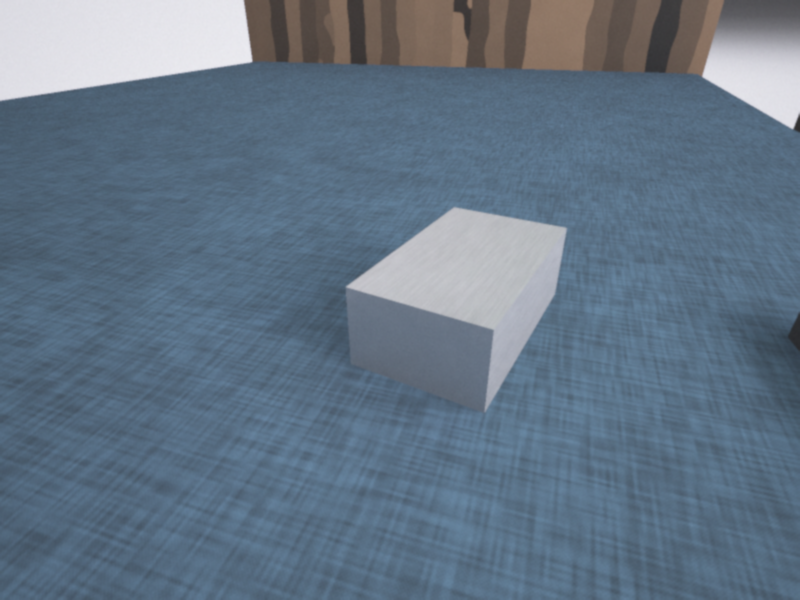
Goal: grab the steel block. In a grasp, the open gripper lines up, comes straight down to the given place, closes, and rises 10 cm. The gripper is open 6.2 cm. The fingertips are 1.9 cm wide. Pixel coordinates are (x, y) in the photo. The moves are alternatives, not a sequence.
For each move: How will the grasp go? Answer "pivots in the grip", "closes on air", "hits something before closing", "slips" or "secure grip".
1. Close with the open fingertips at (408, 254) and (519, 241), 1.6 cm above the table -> slips
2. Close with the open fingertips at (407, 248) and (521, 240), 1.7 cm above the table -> slips
